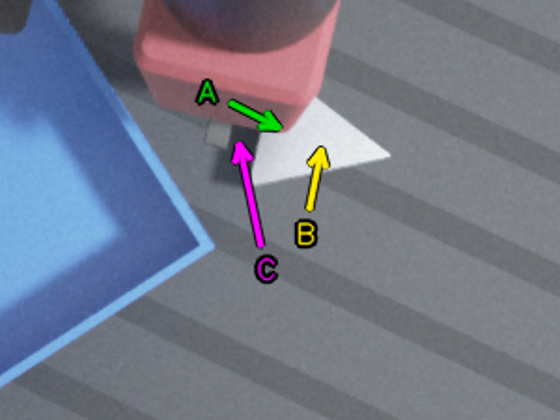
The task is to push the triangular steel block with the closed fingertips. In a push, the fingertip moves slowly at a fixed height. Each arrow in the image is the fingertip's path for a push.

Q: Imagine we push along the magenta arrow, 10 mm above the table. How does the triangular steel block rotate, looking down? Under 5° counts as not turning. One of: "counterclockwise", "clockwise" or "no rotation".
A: clockwise

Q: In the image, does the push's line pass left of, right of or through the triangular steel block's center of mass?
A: Left of it

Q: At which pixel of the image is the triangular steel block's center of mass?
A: (302, 139)
